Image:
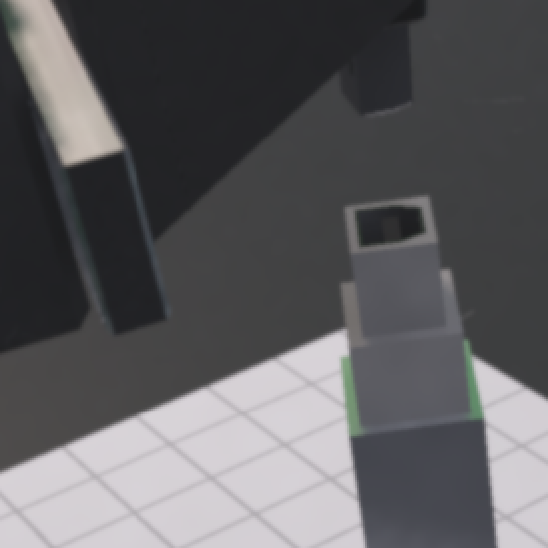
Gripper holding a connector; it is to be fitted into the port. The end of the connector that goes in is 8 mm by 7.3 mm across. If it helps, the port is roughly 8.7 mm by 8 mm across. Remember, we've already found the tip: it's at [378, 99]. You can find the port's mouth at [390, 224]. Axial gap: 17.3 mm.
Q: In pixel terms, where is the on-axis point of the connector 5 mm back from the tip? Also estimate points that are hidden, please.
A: [375, 62]

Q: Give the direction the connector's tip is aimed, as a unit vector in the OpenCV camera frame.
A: [0.04, 0.81, 0.58]

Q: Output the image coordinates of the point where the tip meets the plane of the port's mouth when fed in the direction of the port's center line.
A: [392, 219]

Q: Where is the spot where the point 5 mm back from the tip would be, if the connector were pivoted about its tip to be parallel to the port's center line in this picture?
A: [373, 63]

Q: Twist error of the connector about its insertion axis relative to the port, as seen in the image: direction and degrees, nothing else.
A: counterclockwise 14°

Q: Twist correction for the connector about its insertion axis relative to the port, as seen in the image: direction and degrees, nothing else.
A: clockwise 14°

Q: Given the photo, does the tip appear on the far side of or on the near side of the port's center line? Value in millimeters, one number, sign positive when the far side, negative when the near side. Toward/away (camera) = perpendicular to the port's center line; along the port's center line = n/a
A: 1.1

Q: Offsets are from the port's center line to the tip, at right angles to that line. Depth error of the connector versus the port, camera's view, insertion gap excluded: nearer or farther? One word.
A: farther

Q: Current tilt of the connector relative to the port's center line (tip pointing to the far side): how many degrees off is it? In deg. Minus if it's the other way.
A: -2
